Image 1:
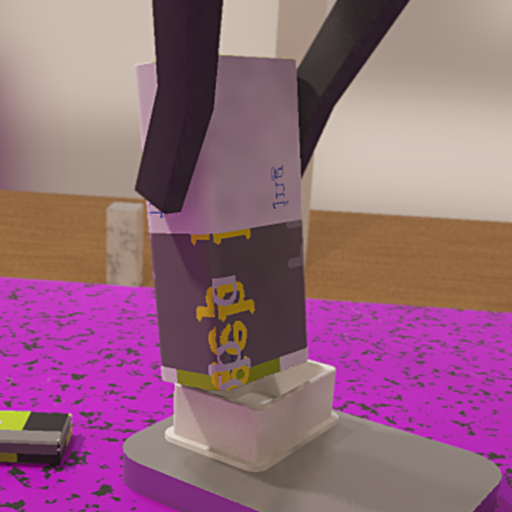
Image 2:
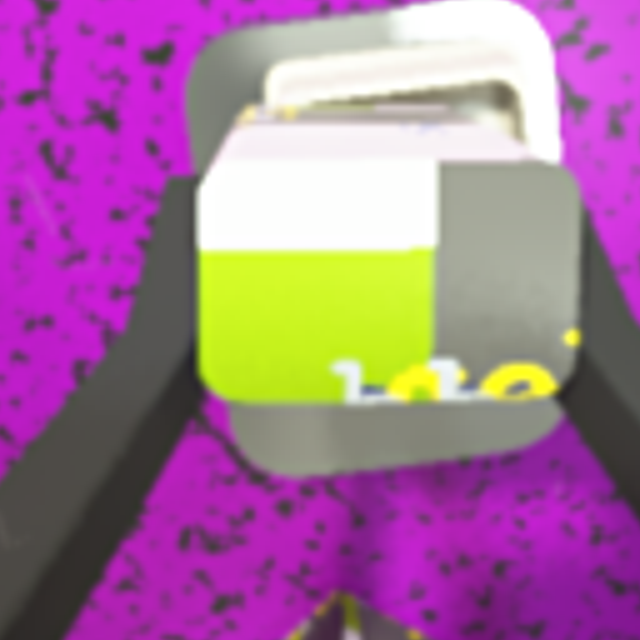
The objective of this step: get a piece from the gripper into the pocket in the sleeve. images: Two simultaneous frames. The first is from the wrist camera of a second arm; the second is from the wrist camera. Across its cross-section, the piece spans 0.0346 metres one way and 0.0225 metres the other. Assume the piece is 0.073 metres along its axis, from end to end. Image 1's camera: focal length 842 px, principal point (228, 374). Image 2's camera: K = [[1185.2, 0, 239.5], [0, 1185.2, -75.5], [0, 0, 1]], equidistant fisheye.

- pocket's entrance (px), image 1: (258, 374)
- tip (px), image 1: (236, 369)
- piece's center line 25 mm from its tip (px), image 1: (230, 270)
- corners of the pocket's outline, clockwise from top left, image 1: (179, 382), (257, 347), (331, 367), (258, 407)
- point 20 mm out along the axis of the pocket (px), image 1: (262, 301)
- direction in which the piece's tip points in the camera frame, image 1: [0.06, 0.96, 0.26]
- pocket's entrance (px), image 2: (412, 164)
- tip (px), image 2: (349, 179)
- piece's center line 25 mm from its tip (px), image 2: (359, 205)
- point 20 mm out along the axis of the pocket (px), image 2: (426, 203)
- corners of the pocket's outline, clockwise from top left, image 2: (286, 103), (520, 73), (532, 221), (304, 251)
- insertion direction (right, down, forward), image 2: [0.04, -0.07, 1.00]
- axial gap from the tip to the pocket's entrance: 4.3 mm
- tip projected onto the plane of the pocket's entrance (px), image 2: (347, 172)
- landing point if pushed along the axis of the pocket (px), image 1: (235, 385)
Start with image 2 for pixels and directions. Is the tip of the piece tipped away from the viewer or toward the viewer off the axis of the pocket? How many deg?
8.5 degrees away
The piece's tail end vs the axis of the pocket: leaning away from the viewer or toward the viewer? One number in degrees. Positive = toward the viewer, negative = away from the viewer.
8.5
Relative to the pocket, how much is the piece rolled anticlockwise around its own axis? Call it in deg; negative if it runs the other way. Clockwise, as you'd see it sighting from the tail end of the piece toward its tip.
-7.0
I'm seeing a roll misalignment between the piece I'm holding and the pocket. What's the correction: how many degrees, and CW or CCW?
7.0° CCW
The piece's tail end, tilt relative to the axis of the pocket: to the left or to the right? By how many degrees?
2.6 degrees right
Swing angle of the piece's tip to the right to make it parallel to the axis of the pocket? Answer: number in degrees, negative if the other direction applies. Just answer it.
2.6
